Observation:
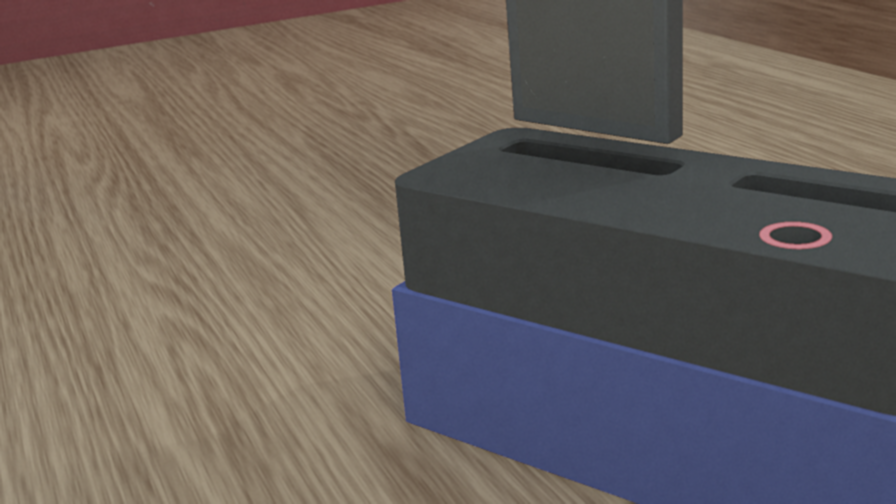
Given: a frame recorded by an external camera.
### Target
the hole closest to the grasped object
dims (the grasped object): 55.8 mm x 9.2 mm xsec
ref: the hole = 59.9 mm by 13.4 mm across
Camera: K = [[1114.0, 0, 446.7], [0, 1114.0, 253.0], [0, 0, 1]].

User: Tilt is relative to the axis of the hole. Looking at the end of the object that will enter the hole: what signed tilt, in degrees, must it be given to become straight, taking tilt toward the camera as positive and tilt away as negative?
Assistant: 2.3°
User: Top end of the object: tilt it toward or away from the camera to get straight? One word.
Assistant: away
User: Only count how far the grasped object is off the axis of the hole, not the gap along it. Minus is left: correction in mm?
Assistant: -2.4 mm
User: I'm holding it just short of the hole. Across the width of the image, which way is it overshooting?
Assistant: To the right.
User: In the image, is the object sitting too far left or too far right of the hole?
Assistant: Right
